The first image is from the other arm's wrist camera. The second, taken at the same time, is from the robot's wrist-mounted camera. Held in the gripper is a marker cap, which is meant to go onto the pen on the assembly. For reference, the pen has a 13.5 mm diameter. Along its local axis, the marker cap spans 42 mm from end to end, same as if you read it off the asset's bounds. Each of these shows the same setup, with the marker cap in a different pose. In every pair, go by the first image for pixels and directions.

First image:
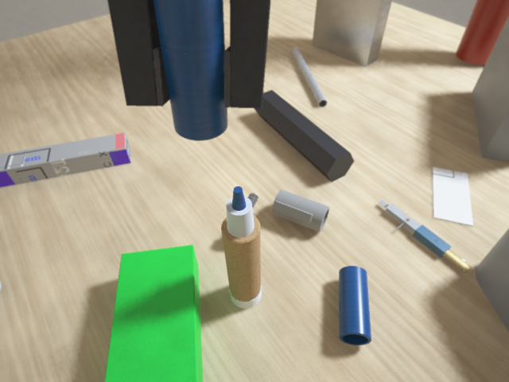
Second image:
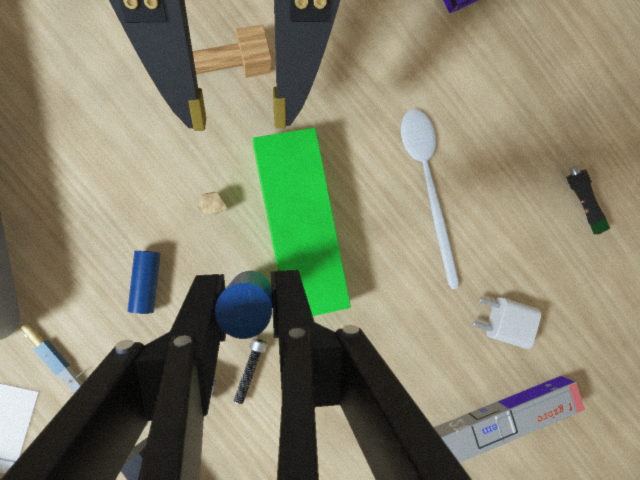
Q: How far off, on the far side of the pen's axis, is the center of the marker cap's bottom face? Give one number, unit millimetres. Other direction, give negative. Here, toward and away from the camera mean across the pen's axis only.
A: -11
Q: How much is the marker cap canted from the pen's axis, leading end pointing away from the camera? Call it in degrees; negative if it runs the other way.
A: -2
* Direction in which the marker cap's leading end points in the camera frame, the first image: [-0.02, 0.72, 0.70]

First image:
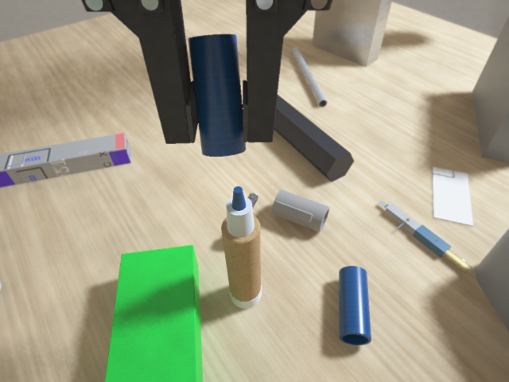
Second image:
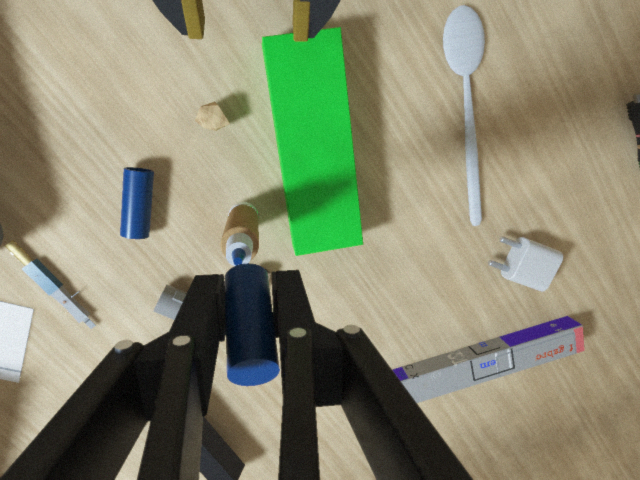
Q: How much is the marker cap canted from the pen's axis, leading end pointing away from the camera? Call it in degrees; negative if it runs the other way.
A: -29
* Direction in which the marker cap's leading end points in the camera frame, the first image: [0.07, 0.95, 0.31]

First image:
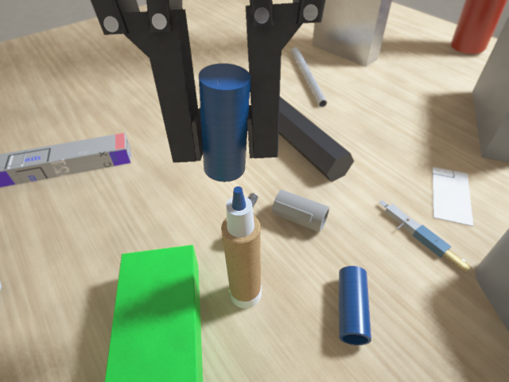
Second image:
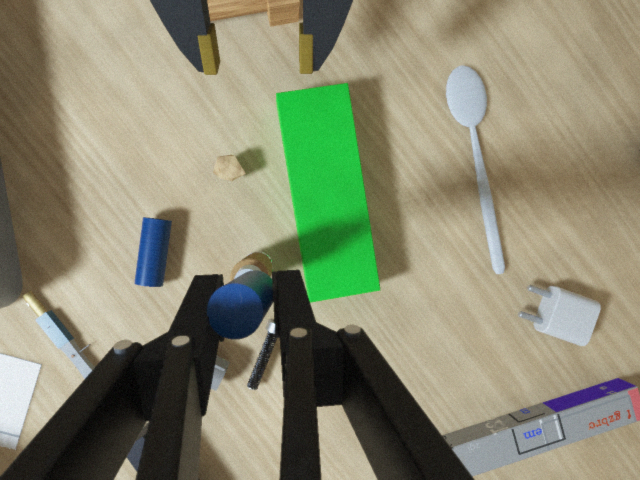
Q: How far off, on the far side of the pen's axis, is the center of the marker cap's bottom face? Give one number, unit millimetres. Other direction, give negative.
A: 2
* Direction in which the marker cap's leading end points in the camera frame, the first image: [-0.06, 0.69, 0.72]

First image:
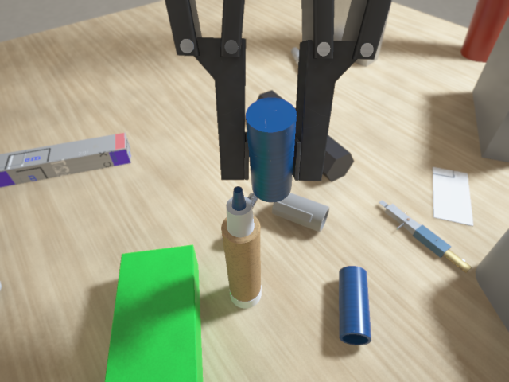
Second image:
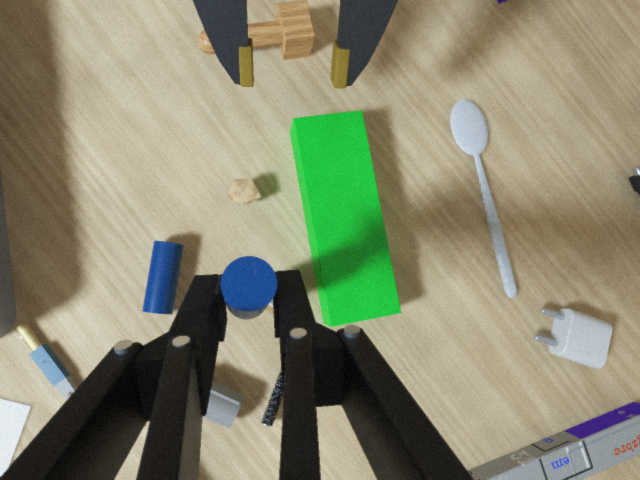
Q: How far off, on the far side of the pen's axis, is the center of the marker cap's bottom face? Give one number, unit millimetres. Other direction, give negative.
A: 0
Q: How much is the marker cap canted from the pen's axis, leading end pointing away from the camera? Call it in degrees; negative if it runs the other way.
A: 7
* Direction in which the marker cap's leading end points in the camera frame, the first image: [0.05, 0.59, 0.81]
